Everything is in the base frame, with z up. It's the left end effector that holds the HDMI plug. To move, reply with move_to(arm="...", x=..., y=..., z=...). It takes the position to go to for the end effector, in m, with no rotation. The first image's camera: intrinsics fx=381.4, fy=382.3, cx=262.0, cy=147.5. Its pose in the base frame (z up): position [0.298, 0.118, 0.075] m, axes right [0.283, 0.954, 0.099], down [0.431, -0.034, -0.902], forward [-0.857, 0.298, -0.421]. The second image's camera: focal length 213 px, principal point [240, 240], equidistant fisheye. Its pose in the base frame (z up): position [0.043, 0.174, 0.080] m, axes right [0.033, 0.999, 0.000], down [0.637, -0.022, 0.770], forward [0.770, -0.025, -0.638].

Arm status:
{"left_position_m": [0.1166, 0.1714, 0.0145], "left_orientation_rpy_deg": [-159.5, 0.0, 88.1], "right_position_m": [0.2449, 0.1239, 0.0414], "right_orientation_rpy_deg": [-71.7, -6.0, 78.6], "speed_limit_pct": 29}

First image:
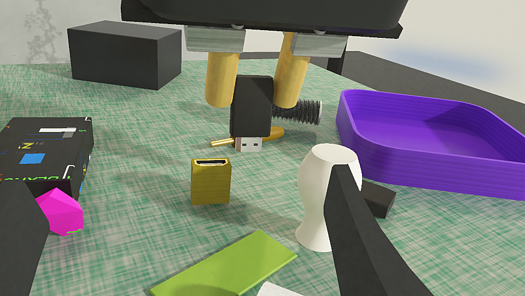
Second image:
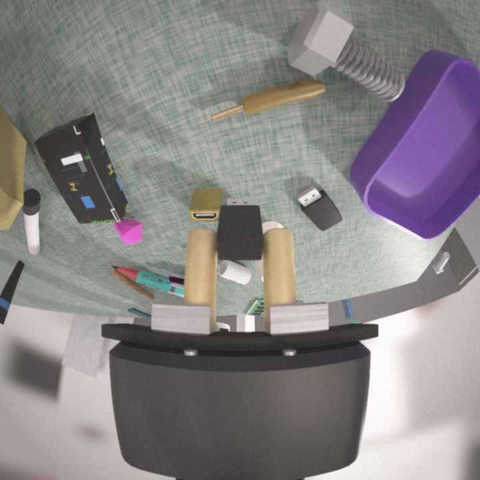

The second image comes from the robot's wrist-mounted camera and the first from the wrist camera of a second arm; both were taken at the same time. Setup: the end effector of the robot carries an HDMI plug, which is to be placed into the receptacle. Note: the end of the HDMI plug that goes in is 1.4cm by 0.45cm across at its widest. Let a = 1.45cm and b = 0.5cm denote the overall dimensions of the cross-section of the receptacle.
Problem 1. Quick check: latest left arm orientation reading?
[-159.5, 0.0, 88.1]

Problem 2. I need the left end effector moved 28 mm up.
move_to(arm="left", x=0.1166, y=0.1714, z=0.0425)

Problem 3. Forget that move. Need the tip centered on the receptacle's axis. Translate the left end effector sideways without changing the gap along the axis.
move_to(arm="left", x=0.1272, y=0.1495, z=0.0145)
